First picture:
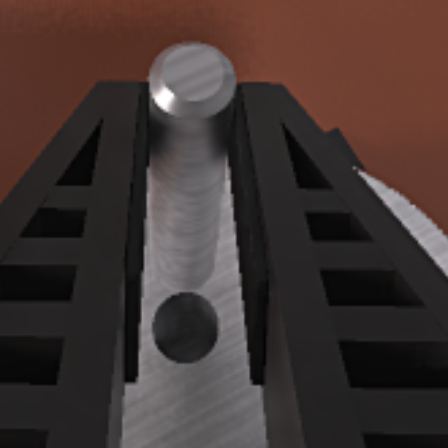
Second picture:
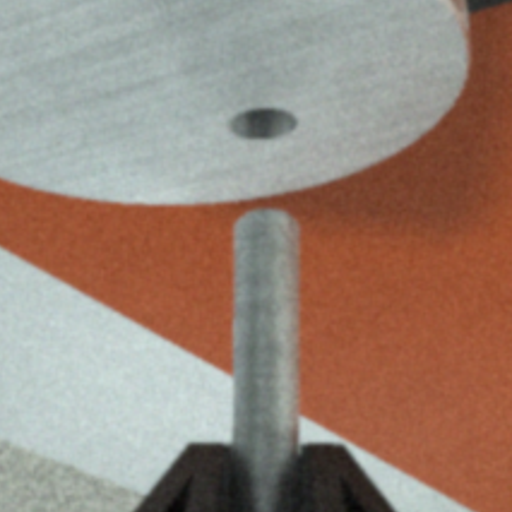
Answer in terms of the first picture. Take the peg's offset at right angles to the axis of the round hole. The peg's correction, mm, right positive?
-1.0 mm
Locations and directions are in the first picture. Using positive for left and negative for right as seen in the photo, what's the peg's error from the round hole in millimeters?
-1.0 mm
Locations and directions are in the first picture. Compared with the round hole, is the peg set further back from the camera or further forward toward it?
Further back
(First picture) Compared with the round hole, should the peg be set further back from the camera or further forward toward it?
Further forward
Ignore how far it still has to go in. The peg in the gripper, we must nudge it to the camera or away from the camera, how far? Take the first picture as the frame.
To the camera, 4.3 mm.
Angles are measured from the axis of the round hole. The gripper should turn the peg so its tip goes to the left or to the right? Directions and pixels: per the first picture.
So the tip goes to the right.
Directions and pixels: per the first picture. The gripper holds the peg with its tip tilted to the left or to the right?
The tip is tilted to the left.
